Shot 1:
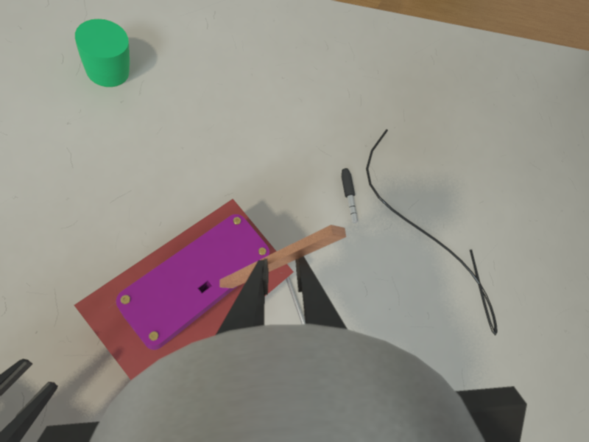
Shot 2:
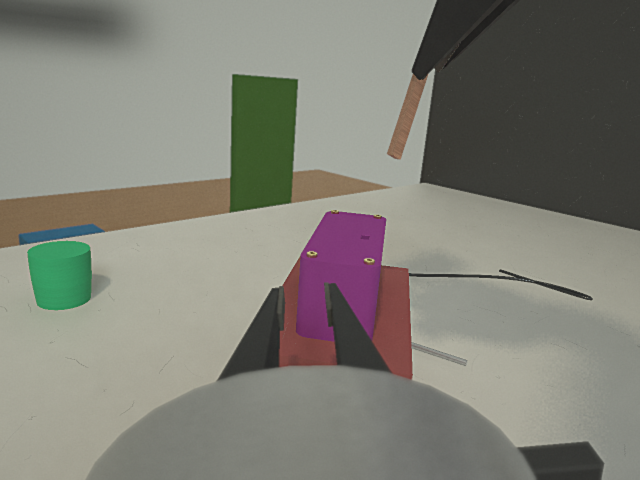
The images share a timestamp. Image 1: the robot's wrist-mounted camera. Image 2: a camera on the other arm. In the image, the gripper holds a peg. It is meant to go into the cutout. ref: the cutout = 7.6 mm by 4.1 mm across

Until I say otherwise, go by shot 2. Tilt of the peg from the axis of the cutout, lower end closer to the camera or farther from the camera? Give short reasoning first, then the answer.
If it were straight, the peg would be seen about 82° from end-on
It's seen about 101° from end-on
Its tail end leans 101 - 82 = 19° farther from the camera, so its lower end points closer to the camera
Answer: closer

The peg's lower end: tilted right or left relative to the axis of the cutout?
left

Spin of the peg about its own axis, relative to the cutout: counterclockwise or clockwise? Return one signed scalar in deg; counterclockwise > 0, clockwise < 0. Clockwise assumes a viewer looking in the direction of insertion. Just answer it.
-37
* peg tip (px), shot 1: [225, 284]
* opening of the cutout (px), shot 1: [205, 286]
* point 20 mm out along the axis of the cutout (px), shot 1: [208, 279]
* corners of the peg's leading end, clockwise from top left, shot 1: [219, 279], [231, 280], [232, 288], [219, 287]
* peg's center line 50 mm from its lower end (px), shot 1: [285, 256]
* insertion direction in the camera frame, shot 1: [-0.30, 0.35, 0.89]
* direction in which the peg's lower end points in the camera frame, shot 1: [-0.63, 0.35, 0.70]
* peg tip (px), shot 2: [393, 156]
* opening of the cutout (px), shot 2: [365, 237]
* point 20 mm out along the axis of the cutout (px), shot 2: [369, 200]
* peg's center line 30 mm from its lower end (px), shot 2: [412, 99]
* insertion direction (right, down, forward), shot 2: [-0.07, 0.95, 0.31]
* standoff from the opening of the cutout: 43.1 mm
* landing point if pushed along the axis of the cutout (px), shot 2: [383, 239]
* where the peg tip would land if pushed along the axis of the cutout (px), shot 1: [215, 299]

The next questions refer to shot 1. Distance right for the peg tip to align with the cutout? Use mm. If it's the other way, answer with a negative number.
-6.9

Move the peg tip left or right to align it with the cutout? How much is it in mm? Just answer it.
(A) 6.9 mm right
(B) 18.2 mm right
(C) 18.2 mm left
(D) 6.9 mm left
D
